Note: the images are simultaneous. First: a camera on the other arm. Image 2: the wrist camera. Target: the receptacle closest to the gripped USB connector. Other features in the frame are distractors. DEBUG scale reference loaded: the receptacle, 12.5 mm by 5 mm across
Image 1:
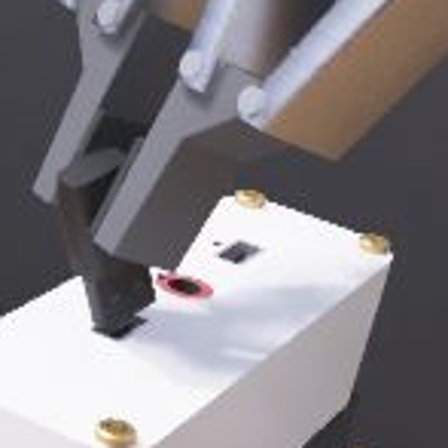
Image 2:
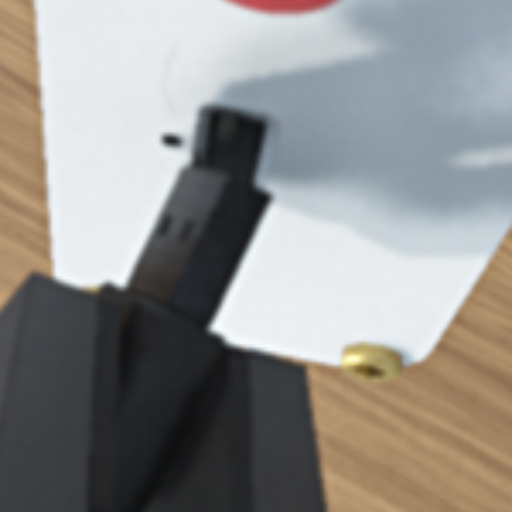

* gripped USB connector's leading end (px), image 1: (125, 312)
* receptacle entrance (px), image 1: (121, 325)
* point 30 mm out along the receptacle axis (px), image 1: (156, 172)
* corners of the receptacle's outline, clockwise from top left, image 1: (94, 330), (125, 311), (148, 320), (117, 340)
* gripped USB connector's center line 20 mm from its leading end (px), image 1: (104, 221)
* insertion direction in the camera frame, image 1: [-0.17, 0.87, 0.47]
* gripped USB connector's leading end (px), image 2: (226, 178)
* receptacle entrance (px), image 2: (232, 151)
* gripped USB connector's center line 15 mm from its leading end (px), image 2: (150, 339)
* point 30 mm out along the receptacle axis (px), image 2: (160, 490)
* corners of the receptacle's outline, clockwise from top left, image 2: (209, 108), (269, 121), (253, 190), (199, 179)
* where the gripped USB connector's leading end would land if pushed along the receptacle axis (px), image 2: (232, 151)
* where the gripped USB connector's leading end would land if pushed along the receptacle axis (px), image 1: (122, 325)

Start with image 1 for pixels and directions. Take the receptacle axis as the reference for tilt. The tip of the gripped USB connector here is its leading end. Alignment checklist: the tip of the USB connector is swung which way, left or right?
right

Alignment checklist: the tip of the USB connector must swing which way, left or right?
left

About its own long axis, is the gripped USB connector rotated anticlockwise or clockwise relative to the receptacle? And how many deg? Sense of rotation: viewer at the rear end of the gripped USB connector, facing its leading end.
25 deg clockwise

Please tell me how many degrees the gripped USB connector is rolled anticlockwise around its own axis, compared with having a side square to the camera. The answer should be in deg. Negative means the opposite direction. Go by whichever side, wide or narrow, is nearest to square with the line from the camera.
29

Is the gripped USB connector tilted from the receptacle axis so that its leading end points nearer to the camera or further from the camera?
further

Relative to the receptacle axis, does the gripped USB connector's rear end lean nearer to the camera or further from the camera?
nearer

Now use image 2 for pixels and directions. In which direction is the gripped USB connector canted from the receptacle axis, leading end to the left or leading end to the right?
right

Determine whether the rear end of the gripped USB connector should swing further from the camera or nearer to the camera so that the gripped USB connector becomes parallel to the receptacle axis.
nearer

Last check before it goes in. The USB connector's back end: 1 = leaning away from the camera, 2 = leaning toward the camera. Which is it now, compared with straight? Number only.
1
